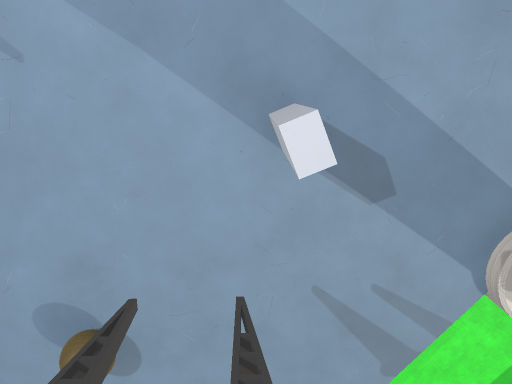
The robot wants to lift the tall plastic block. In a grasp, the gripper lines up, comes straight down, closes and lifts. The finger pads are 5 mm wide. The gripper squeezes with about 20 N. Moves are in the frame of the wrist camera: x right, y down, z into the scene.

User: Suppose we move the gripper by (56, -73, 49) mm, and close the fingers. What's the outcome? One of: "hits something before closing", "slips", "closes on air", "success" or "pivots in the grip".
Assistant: success
